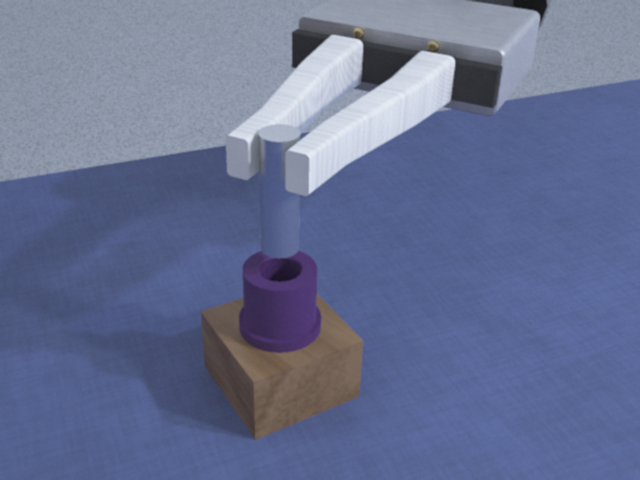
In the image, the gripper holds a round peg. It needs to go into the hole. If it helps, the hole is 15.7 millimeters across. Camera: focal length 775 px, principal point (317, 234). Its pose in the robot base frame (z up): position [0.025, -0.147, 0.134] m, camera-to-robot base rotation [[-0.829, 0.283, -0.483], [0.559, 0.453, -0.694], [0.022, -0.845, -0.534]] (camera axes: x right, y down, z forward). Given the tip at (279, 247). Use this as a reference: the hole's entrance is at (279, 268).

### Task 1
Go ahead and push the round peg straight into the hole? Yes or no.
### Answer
Yes. It's lined up and straight, so push it straight in.
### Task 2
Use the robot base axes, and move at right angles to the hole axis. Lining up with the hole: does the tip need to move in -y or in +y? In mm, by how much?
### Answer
0 mm
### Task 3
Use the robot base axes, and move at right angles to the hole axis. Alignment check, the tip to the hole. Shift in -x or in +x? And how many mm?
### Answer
0 mm
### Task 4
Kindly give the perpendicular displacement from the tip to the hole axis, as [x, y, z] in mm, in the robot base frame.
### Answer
[-0.2, -0.2, 0.0]
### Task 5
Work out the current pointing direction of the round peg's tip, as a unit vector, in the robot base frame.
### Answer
[0.00, 0.00, -1.00]
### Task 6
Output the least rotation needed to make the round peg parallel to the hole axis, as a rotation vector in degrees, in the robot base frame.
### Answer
[0, 0, 0]
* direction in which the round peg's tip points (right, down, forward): [-0.02, 0.85, 0.53]
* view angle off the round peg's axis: 57°
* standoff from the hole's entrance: 9 mm
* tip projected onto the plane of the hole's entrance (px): (279, 268)
